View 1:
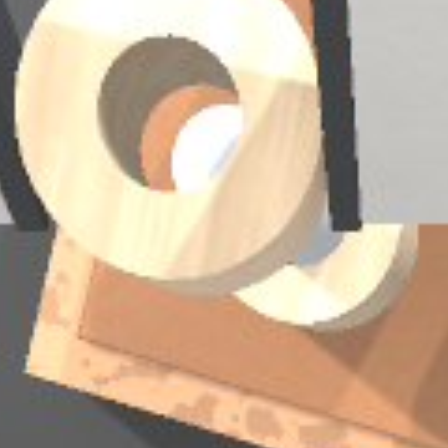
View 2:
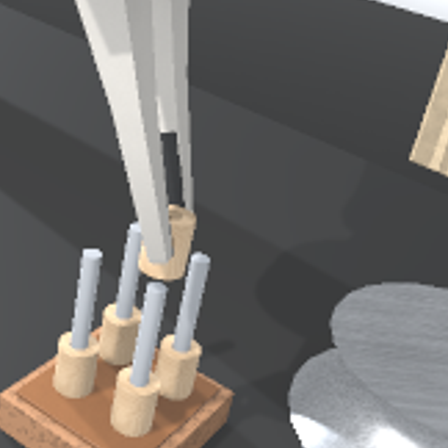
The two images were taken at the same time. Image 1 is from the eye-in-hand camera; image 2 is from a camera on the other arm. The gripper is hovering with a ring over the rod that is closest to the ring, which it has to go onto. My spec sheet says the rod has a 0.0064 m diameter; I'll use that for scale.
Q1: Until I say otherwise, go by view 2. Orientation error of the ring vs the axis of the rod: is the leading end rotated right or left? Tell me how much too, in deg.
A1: 1° left

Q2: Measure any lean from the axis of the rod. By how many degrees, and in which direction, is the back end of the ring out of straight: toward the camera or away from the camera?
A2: 4°, away from the camera

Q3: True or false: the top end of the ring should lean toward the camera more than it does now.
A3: True

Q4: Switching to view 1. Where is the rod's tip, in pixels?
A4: (226, 165)

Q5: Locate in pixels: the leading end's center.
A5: (203, 153)

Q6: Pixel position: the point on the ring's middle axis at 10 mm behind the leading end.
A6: (186, 134)

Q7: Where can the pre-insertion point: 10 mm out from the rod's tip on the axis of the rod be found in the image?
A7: (200, 147)

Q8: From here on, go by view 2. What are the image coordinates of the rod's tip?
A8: (157, 287)

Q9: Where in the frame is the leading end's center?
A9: (160, 268)

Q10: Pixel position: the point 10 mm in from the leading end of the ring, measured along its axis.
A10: (166, 241)

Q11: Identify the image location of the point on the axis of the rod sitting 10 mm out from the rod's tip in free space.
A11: (162, 261)

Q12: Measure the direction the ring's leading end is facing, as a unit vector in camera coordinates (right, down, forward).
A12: [-0.15, 0.89, 0.43]

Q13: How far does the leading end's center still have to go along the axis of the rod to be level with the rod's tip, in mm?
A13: 7.5 mm

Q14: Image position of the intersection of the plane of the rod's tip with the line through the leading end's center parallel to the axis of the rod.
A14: (157, 287)

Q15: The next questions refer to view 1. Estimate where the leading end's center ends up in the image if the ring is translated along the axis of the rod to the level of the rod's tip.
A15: (222, 166)
